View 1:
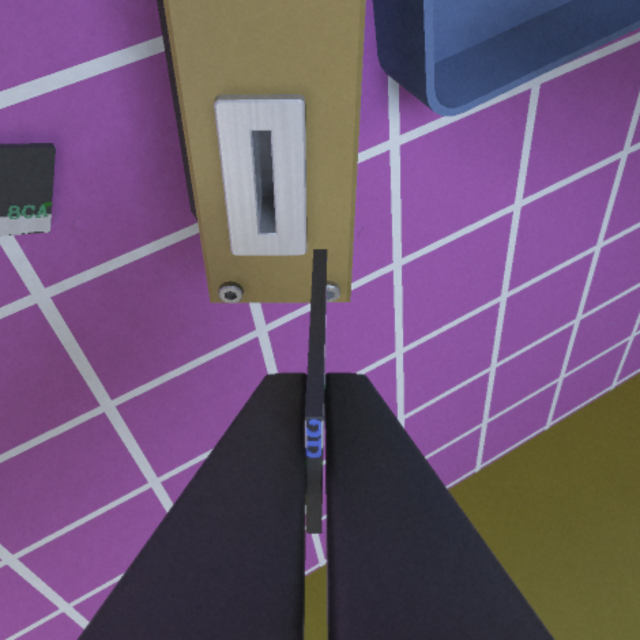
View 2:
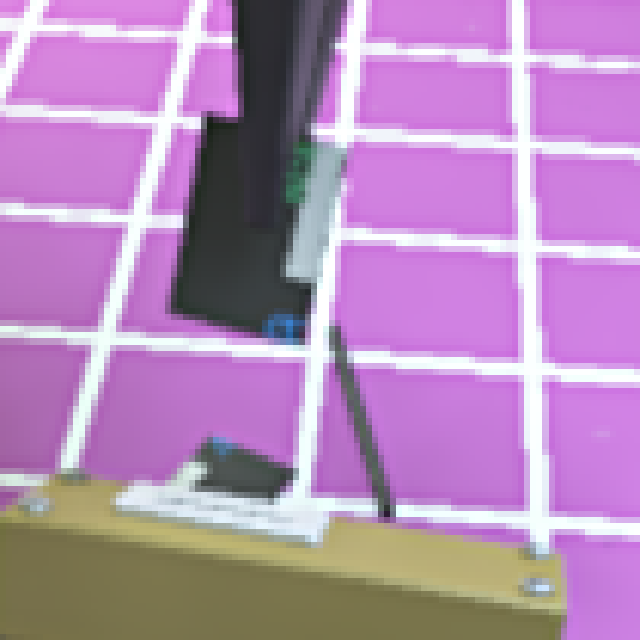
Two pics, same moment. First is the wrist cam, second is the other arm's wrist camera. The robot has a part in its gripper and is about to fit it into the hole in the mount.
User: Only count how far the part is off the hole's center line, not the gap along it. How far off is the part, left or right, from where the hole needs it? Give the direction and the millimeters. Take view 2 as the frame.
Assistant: 1.1 mm left

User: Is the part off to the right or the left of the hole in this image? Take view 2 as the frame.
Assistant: The left

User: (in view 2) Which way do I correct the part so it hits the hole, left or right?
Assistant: right

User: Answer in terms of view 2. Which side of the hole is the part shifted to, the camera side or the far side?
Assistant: The camera side, 10.5 mm.

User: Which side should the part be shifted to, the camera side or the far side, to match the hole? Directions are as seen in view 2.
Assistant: The far side, 10.5 mm.

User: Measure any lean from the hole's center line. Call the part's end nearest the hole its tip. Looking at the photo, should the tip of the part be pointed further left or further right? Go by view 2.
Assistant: It should be pointed further right.
